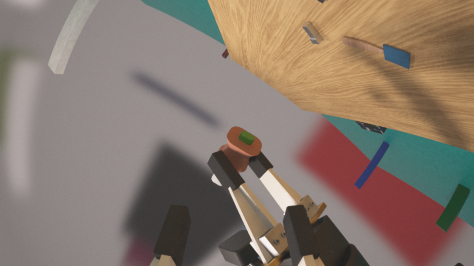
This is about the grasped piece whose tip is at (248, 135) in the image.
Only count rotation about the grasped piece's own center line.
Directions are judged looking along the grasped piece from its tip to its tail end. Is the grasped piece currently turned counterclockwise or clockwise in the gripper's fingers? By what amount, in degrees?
Counterclockwise, 31°
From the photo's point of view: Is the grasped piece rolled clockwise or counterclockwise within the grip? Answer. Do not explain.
Counterclockwise
